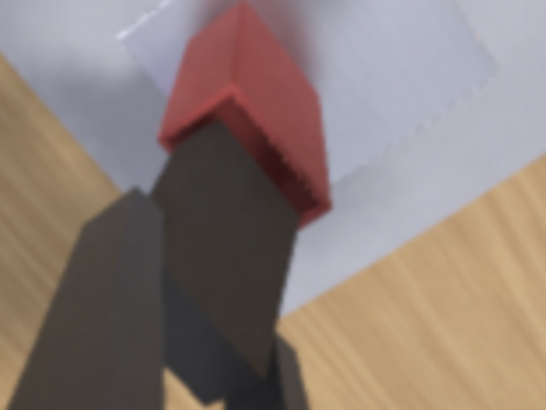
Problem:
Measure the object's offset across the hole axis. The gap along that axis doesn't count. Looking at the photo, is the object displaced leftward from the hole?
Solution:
Yes

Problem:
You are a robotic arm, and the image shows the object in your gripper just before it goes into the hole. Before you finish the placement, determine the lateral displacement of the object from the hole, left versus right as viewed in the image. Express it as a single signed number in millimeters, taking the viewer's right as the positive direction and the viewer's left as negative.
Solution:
-1.5 mm

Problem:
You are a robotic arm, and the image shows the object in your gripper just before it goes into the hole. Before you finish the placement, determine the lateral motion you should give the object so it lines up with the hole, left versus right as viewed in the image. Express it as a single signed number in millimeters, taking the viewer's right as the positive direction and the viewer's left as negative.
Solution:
+1.5 mm

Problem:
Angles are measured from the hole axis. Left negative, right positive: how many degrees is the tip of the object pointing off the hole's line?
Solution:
7°

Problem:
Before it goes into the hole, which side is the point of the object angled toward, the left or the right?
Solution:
It's angled toward the right.

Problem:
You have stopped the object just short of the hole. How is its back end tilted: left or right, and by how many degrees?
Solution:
Left, 7°
